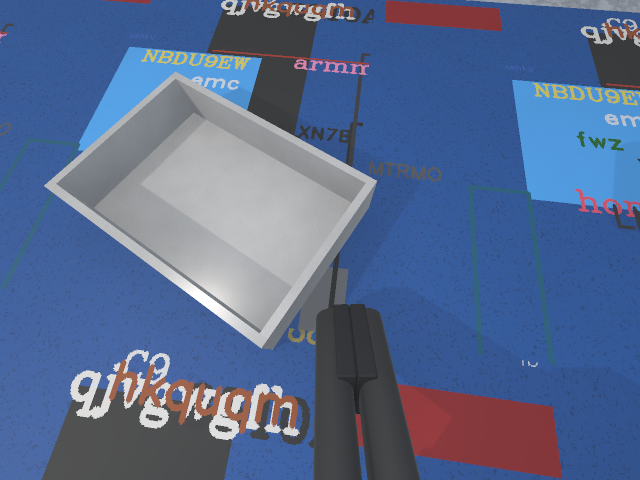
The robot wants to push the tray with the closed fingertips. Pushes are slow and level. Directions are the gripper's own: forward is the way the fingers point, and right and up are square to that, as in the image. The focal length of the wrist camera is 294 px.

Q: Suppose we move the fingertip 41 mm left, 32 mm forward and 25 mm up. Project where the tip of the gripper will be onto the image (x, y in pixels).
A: [262, 238]

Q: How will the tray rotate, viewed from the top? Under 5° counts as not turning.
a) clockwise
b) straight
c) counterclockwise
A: b

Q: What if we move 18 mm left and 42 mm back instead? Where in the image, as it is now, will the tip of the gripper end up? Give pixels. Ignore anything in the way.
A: [301, 422]

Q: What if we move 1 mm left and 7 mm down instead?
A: [344, 333]
